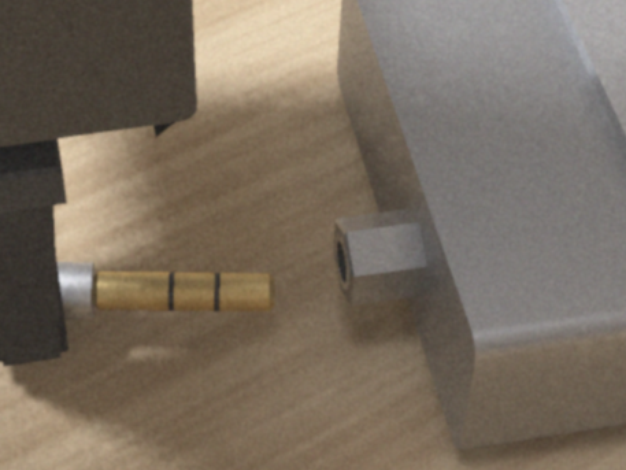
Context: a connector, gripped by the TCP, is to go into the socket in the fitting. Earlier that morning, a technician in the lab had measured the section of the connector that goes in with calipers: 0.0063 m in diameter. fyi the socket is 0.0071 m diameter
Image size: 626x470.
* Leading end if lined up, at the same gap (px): (275, 270)
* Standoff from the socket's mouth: 11 mm
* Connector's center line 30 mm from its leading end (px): (93, 290)
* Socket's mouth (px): (342, 261)
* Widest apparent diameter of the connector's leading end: 27 px
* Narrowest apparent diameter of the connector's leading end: 1 px
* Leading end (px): (274, 292)
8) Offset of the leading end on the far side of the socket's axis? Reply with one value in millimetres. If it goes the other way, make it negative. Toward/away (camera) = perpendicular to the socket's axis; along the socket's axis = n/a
4
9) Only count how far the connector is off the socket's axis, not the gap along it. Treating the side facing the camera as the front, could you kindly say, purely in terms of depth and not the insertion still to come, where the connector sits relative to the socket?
Behind it
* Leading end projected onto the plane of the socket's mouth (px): (340, 283)
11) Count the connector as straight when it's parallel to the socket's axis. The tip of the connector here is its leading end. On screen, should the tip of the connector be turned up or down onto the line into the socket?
up
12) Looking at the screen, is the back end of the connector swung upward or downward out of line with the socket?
upward
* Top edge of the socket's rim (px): (339, 240)
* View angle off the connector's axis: 88.8 deg
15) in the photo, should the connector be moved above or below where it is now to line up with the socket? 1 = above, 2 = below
1
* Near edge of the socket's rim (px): (345, 261)
